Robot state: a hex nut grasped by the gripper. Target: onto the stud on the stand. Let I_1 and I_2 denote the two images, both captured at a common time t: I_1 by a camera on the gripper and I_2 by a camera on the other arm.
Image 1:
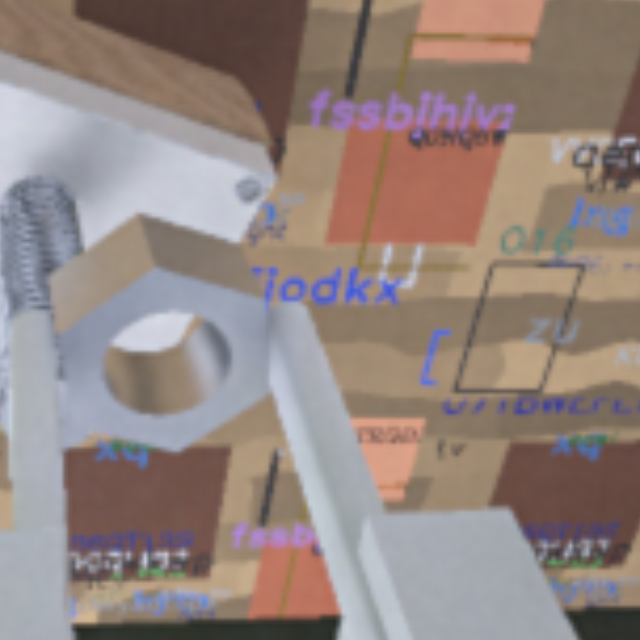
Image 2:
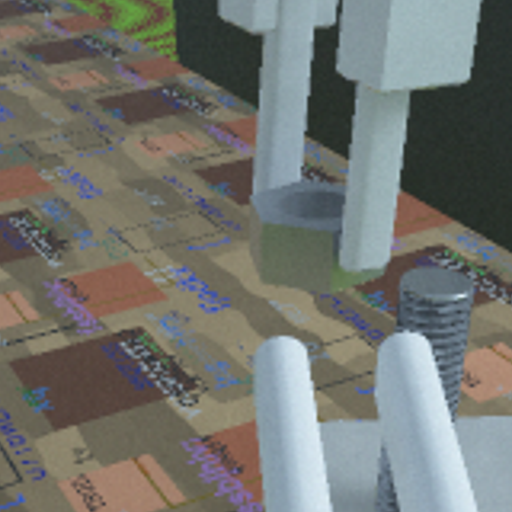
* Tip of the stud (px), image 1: [51, 416]
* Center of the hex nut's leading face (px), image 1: [149, 304]
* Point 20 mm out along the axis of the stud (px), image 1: [56, 496]
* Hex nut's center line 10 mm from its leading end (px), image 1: [159, 339]
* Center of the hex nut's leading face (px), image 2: [315, 265]
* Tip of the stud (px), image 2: [437, 281]
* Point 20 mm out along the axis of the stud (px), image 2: [446, 210]
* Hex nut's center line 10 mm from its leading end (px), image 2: [316, 229]
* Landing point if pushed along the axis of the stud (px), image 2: [315, 274]
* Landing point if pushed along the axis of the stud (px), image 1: [147, 294]

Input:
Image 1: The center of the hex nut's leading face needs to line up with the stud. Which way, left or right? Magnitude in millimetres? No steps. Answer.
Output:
Left, 20 mm

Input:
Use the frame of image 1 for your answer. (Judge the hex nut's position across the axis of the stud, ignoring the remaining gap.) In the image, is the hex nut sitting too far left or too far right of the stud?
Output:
Right

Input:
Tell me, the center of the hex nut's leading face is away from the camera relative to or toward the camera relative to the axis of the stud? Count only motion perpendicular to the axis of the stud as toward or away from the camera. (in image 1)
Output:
Toward

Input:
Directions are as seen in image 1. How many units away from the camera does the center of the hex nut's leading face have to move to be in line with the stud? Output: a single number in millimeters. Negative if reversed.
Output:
+25

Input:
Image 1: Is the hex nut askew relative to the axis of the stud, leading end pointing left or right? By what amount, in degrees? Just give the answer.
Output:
Left, 2 deg

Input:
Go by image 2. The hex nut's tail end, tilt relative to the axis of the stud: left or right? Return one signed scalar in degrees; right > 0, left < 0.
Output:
-3

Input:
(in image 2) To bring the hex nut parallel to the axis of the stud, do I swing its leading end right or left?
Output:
Left
